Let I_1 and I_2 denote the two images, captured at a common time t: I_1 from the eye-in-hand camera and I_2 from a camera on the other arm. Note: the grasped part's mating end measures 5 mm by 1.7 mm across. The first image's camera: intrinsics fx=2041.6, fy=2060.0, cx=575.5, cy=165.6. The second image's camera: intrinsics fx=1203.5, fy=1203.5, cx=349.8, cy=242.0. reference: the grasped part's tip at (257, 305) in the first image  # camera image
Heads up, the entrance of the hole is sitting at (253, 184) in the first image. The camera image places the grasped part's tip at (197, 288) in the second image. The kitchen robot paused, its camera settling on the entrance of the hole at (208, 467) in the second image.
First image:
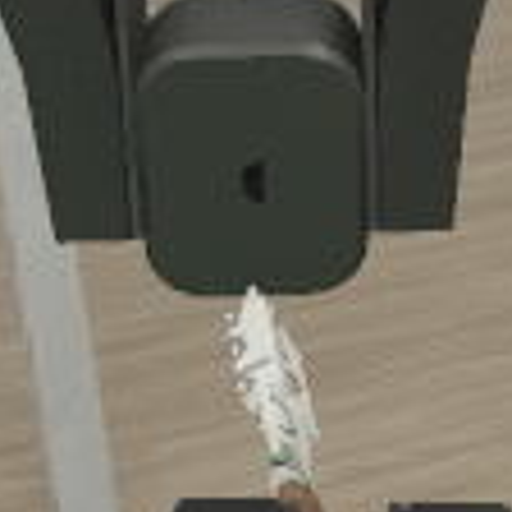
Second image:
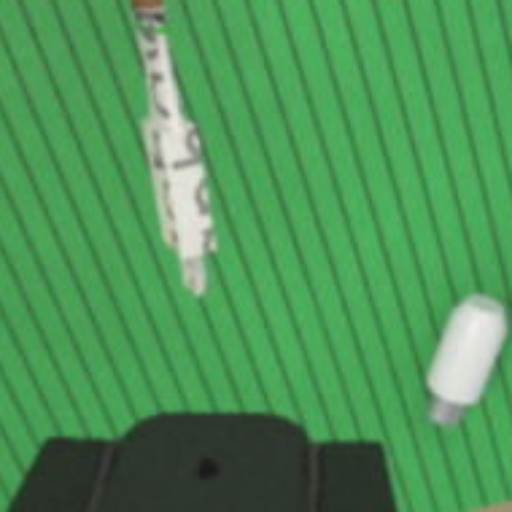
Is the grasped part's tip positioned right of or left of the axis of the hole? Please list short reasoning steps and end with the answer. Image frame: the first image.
Tip at (257, 305), hole at (253, 184)
Gap along the axis ≈ 24.2 mm
Pushed straight in, it lands at (262, 194)
Its miss has a component of 9.4 px right
Scale that way ≈ 9.06 px/mm
Offset = 9.4 / 9.06 = 1.0 mm
Answer: right

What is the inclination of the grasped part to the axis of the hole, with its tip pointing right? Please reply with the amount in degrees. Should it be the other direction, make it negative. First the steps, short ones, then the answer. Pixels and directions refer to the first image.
Tip at (257, 305)
30 mm back along its center line: (293, 477)
If it were straight, that would be at (248, 480)
The difference has a component of 44.5 px right
At about 11.42 px/mm, that's 44.5 / 11.42 = 3.9 mm
Its back end leans asin(3.9 / 30) = 7° that way, so its tip points left
Answer: -7

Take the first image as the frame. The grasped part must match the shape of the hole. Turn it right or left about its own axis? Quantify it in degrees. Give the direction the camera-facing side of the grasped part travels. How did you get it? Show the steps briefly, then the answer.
Across its tip, its midline runs from (249, 309) to (264, 302)
Matched to the hole, that would run from (248, 306) to (265, 305)
So it's rolled about 24° left
Answer: right, 24°

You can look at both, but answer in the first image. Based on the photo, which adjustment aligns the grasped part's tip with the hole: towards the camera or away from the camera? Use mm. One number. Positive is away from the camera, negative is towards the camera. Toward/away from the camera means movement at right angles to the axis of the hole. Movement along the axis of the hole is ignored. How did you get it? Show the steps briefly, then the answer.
The first image: tip at (257, 305), hole at (253, 184)
The second image: tip at (197, 288), hole at (208, 467)
Let g be the gap along the axis, d the offset away from the first image's camera, and s the offset to the right in the first image
s ≈ 1.0 mm
In the first image it looks 12.1 mm out along the axis: 0.46 g + 0.89 d = 12.1
In the second image it looks 21.2 mm out along the axis: 0.84 g + 0.53 d + 0.11 s = 21.2
Solving: g = 24.5 mm, d = 0.9 mm
Answer: -0.9
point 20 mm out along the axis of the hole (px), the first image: (248, 274)
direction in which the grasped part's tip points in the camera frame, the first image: [-0.24, -0.44, 0.86]
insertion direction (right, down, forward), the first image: [-0.11, -0.45, 0.89]
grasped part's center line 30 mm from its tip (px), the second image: (153, 40)
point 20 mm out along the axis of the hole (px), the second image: (204, 324)
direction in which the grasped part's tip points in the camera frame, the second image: [0.11, 0.92, 0.37]
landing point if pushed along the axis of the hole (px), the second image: (202, 462)

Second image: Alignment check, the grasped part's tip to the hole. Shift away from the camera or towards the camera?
towards
